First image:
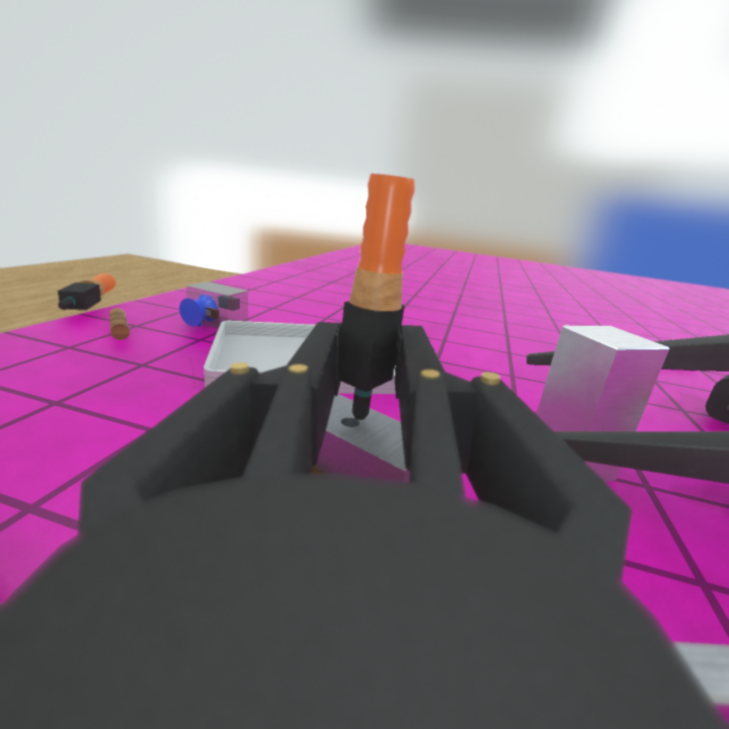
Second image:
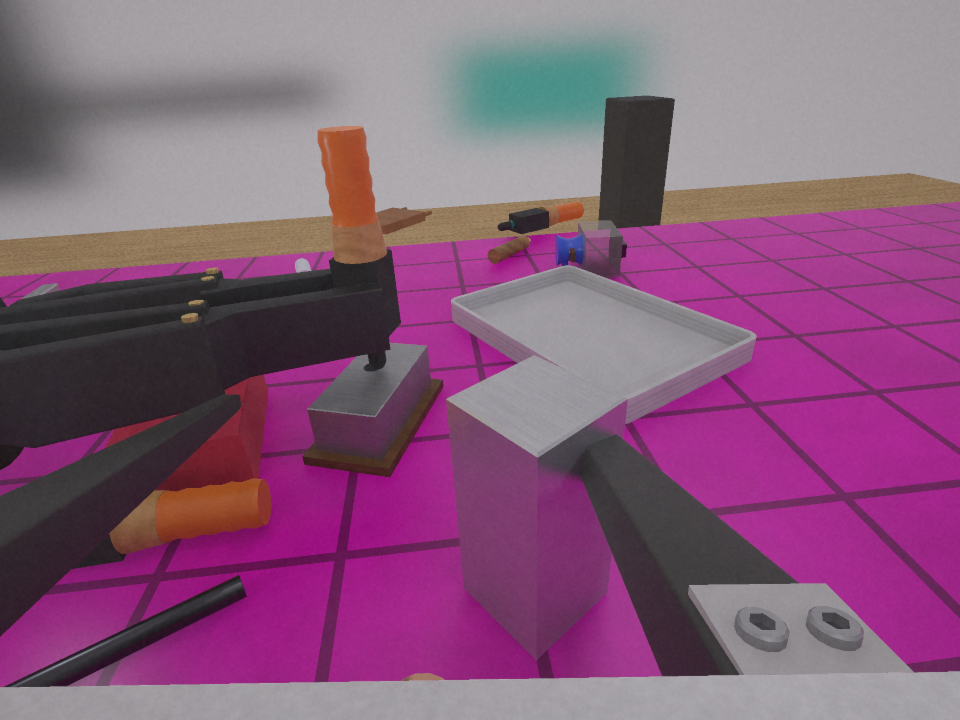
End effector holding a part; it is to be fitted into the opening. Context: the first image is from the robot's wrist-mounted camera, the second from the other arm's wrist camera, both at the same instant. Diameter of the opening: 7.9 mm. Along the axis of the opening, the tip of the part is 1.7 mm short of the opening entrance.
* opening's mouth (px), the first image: (350, 422)
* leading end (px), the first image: (359, 417)
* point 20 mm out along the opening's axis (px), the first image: (355, 378)
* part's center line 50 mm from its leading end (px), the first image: (375, 299)
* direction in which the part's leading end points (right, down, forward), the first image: [-0.12, 0.92, 0.37]
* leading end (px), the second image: (378, 366)
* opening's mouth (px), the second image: (372, 367)
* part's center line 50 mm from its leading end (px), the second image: (360, 250)
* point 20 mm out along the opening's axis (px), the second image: (365, 324)
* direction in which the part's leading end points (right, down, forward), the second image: [0.04, 0.87, 0.50]
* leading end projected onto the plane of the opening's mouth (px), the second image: (379, 369)
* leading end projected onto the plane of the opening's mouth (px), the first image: (359, 420)

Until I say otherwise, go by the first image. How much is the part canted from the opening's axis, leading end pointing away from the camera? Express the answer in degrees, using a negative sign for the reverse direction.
0

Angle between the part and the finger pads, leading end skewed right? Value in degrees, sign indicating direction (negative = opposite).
-6

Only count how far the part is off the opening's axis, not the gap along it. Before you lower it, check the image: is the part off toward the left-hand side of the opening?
No

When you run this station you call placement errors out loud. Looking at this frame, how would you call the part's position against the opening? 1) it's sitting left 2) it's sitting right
2

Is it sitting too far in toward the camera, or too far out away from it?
Too far out away from it

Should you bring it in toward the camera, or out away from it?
In toward the camera

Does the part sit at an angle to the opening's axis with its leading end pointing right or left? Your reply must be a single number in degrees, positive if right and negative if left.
-1
